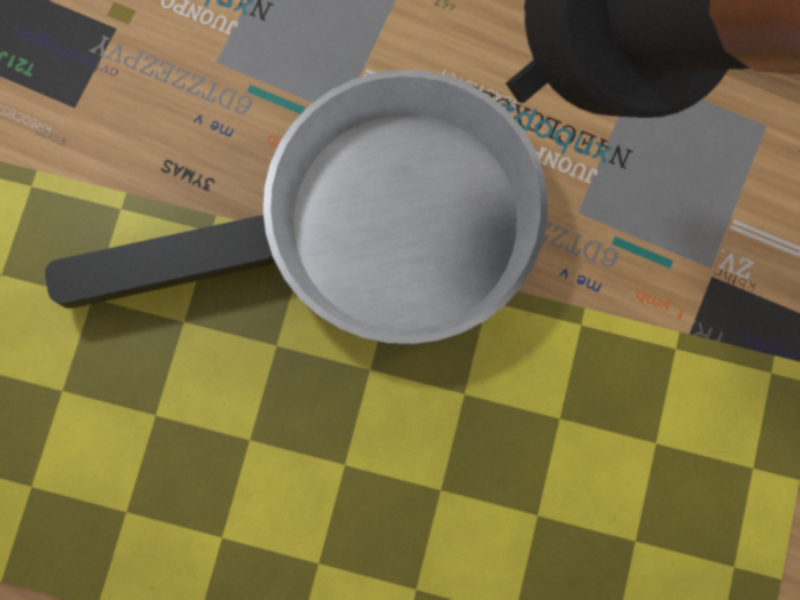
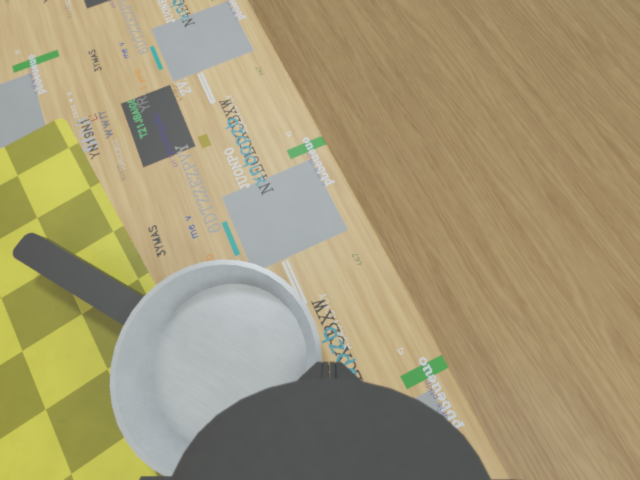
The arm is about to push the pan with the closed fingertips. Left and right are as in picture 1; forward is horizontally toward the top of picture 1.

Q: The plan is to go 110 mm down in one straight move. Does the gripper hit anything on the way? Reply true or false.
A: true
